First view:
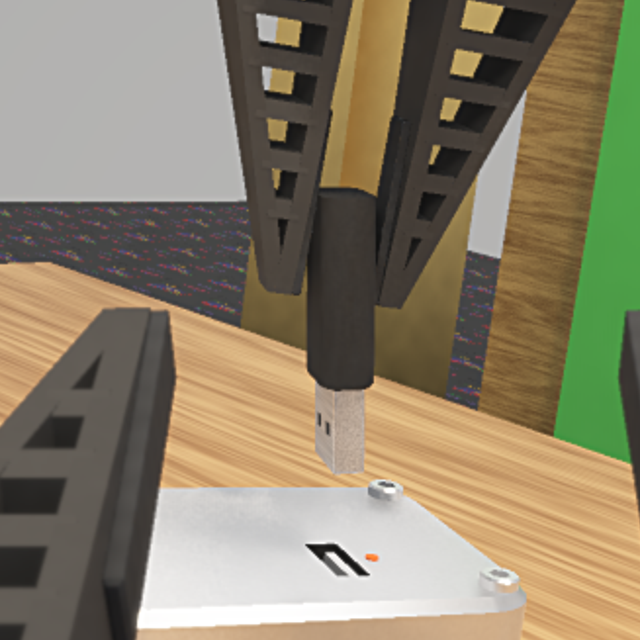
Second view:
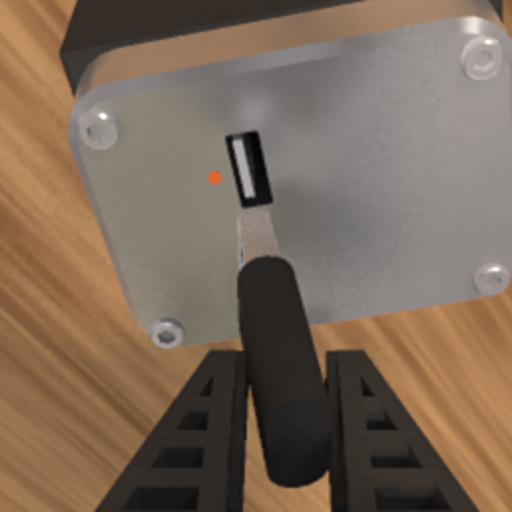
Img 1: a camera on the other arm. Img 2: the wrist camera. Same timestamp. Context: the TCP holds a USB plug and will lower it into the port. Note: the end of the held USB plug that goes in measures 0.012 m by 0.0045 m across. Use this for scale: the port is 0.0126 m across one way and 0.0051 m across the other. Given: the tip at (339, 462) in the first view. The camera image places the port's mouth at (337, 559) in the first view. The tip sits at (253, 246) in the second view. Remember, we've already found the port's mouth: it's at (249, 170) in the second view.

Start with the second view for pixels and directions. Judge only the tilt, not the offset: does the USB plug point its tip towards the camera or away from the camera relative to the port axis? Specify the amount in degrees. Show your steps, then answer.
If it were straight, the USB plug would be seen about 34° from end-on
It's seen about 37° from end-on
Its rear end leans 37 - 34 = 3° away from the camera, so its tip points towards the camera
Final answer: Towards, 3°
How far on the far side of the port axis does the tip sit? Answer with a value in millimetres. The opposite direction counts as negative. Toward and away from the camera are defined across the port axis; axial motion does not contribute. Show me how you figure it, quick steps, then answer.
The second view: tip at (253, 246), port at (249, 170)
The first view: tip at (339, 462), port at (337, 559)
Let g be the gap along the axis, d the offset away from the second view's camera, and s the offset to the right in the second view
s ≈ 0.3 mm
In the second view it looks 10.5 mm out along the axis: 0.49 g + 0.87 d = 10.5
In the first view it looks 13.4 mm out along the axis: 0.94 g + 0.33 d - 0.09 s = 13.4
Solving: g = 12.5 mm, d = 5.0 mm
Final answer: 5.0
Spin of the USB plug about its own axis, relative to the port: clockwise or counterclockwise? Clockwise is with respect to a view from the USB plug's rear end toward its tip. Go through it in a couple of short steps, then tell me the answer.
Across its tip, its midline runs from (237, 247) to (269, 244)
Matched to the port, that would run from (238, 249) to (269, 242)
So it's rolled about 10° clockwise
Final answer: Clockwise
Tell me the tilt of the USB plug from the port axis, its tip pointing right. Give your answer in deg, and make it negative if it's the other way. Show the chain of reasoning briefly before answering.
Tip at (253, 246)
30 mm back along its center line: (287, 395)
If it were straight, that would be at (257, 389)
The difference has a component of 29.6 px right
At about 8.42 px/mm, that's 29.6 / 8.42 = 3.5 mm
Its rear end leans asin(3.5 / 30) = 7° that way, so its tip points left
Final answer: -7
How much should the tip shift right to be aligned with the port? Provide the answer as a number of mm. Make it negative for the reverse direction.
-0.3
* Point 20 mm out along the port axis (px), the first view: (356, 421)
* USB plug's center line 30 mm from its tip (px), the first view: (340, 251)
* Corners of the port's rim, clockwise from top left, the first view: (303, 544), (336, 543), (371, 575), (337, 576)
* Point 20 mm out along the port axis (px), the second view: (251, 246)
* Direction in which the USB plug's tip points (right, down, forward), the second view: [-0.16, -0.68, 0.72]
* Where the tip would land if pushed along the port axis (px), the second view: (252, 199)
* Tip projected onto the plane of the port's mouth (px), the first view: (327, 546)
